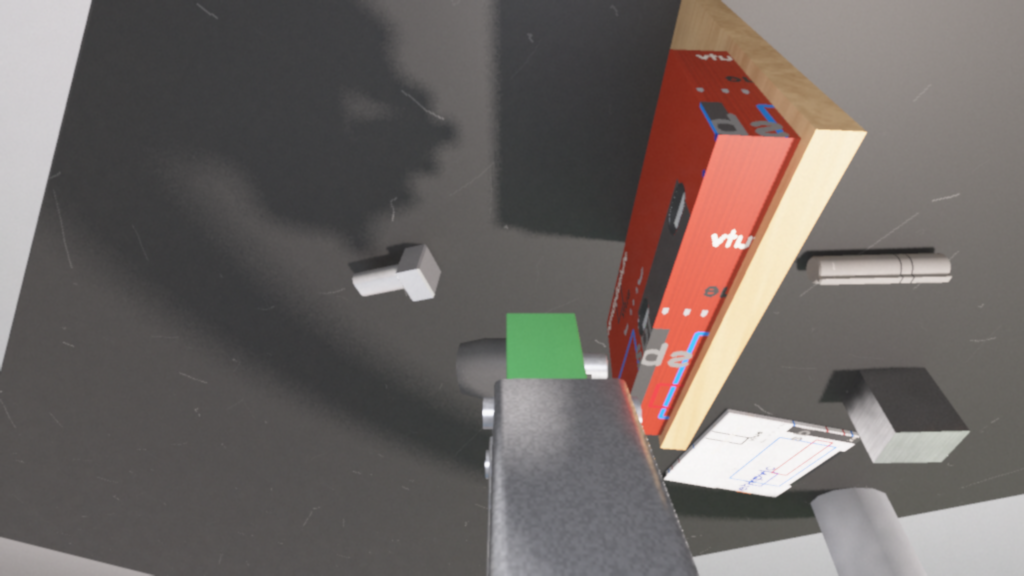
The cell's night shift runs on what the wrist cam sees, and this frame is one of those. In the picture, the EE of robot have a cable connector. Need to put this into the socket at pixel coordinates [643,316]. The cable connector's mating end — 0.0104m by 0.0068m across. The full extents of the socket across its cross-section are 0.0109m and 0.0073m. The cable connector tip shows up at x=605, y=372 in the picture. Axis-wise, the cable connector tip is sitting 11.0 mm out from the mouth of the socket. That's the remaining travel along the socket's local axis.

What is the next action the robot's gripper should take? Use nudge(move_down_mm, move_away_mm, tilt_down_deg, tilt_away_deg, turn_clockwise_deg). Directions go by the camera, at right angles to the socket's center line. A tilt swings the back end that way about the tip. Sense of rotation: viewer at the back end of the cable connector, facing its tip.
nudge(-14.5, 10.5, -3, -4, 2)

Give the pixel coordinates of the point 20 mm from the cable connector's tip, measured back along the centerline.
x=522, y=370

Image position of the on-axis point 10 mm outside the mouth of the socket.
x=605, y=314

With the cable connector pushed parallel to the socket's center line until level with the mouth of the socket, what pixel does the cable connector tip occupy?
x=652, y=375
